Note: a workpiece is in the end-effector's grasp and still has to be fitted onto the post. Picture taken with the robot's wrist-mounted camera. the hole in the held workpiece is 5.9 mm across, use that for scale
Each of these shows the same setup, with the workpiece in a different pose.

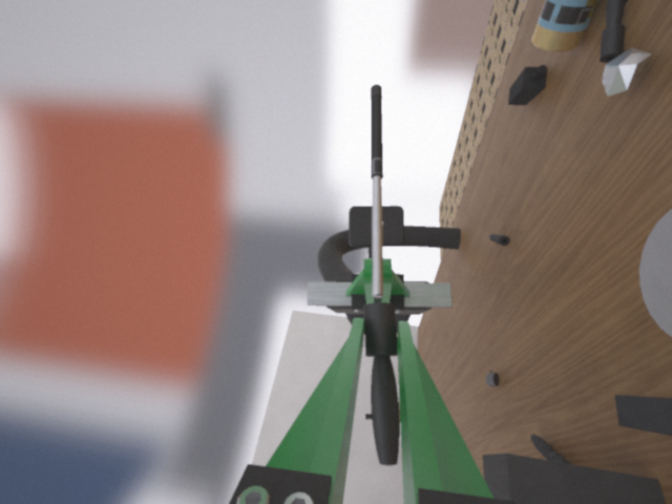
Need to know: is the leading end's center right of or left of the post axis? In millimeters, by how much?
0 mm

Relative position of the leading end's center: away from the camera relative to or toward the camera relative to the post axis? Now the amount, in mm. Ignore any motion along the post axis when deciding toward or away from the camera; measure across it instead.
Toward, 7 mm
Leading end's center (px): (378, 305)
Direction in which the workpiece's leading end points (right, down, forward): [-0.01, -0.93, 0.38]

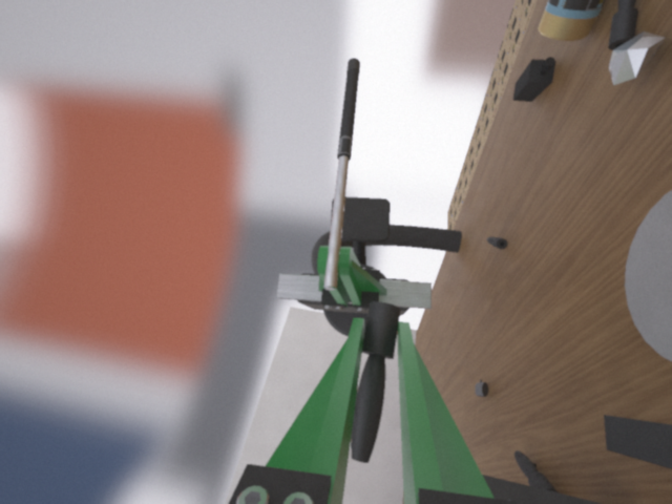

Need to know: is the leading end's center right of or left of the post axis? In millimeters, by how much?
Right, 25 mm

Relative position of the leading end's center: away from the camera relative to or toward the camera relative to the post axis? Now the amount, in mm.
Away, 14 mm
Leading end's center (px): (385, 306)
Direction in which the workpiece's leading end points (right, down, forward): [0.21, -0.90, 0.37]

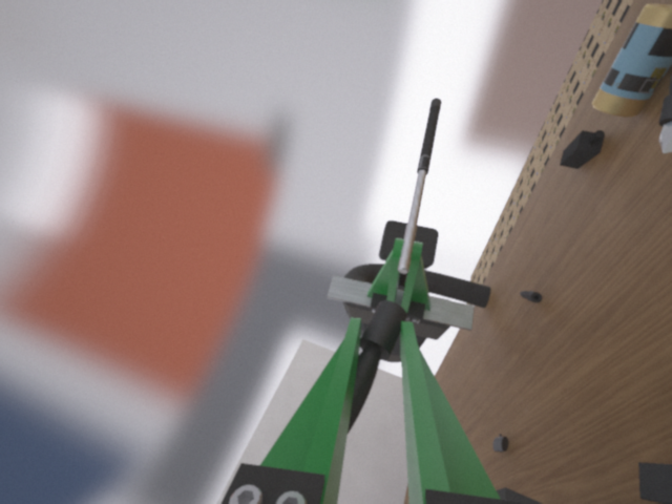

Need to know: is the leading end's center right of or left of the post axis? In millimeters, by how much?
Left, 1 mm
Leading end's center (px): (392, 310)
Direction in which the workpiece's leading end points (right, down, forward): [0.47, -0.65, 0.60]

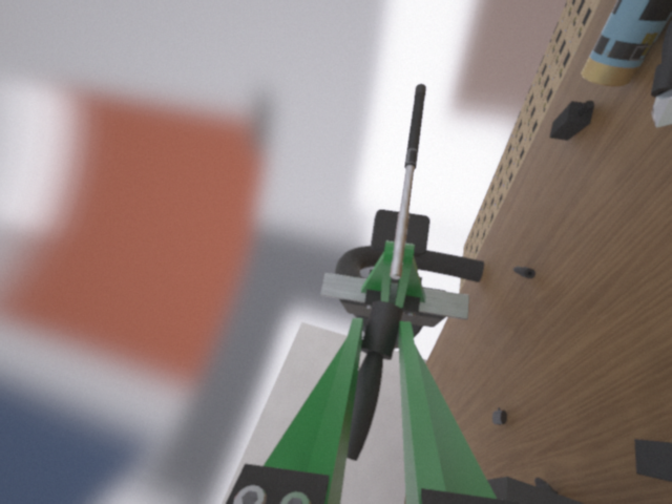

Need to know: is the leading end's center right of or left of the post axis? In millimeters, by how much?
Left, 2 mm
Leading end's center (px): (387, 307)
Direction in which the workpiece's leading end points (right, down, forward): [0.31, -0.85, 0.42]

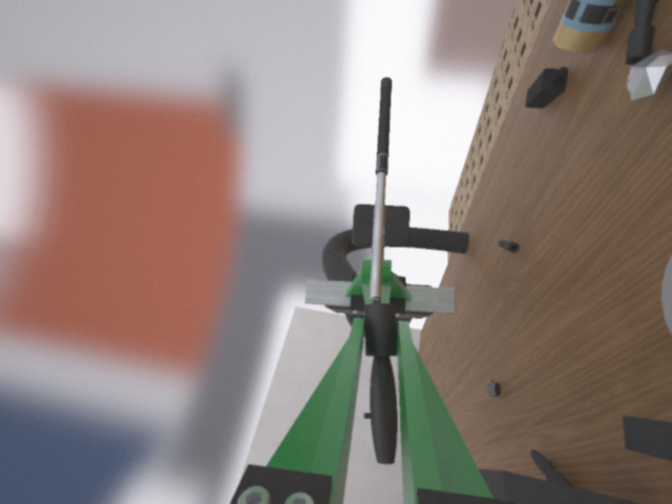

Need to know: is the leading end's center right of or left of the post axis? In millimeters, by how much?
Right, 2 mm

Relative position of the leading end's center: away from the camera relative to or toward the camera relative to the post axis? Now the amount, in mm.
Away, 1 mm
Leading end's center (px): (379, 305)
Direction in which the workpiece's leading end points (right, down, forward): [0.00, -0.94, 0.33]

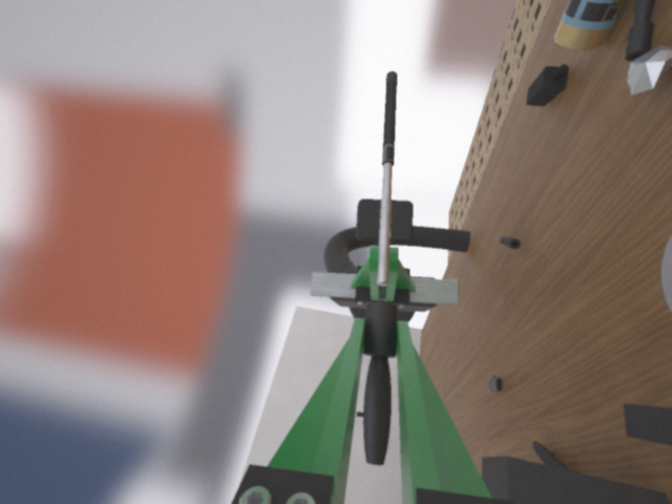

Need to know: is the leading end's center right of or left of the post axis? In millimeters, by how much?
0 mm

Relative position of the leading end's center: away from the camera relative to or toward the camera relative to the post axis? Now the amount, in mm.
0 mm
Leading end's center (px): (381, 305)
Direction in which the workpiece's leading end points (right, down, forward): [0.09, -0.91, 0.39]
